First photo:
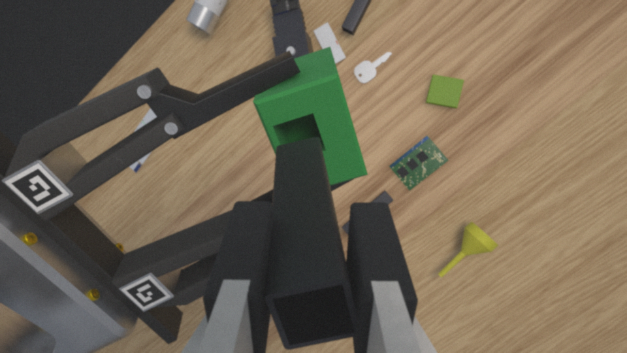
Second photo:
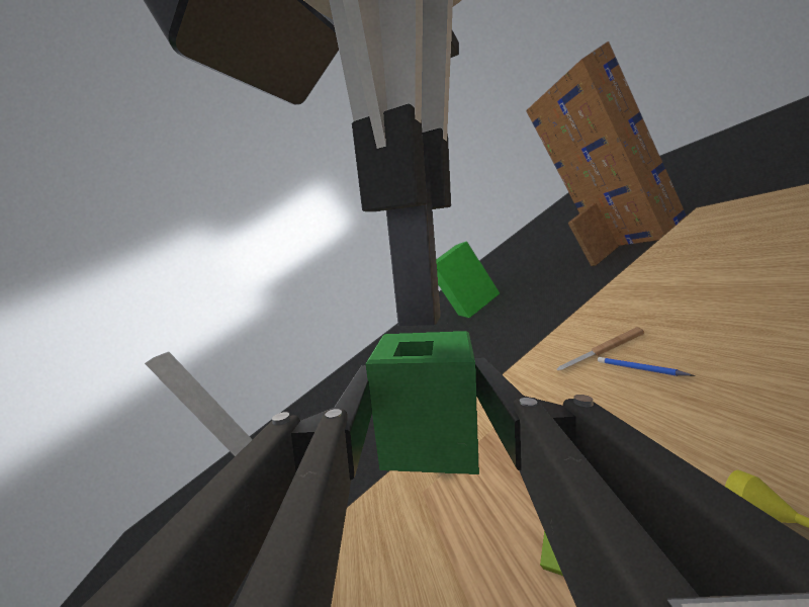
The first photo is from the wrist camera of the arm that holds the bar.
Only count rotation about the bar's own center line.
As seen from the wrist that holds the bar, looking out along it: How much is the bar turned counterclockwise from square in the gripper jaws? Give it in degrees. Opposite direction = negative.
13
